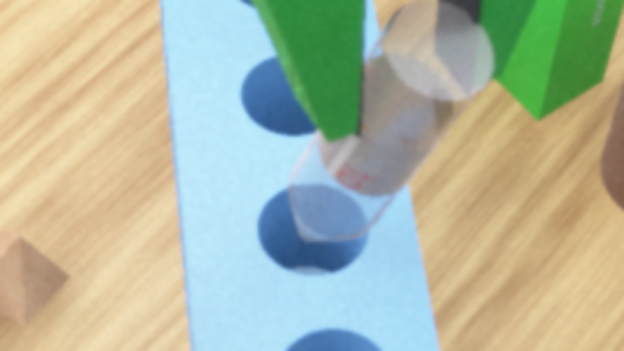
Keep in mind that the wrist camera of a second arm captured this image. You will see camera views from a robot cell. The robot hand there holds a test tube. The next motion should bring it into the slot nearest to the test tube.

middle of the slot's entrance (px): [312, 228]
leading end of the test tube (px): [309, 231]
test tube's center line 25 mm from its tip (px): [363, 155]
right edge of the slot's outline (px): [368, 232]
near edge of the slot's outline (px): [309, 276]
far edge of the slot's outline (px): [315, 183]
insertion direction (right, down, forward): [-0.03, 0.59, 0.80]
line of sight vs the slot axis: 33.9°
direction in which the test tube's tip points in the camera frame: [-0.28, 0.45, 0.85]
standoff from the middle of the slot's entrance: 4.3 mm
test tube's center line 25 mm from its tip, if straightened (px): [316, 128]
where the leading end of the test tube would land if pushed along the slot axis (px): [308, 246]
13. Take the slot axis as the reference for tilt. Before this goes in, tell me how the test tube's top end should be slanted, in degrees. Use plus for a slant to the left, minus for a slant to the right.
+15.4°
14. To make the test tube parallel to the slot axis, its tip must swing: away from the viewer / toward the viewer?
toward
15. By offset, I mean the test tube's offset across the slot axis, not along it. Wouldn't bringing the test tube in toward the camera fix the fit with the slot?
No
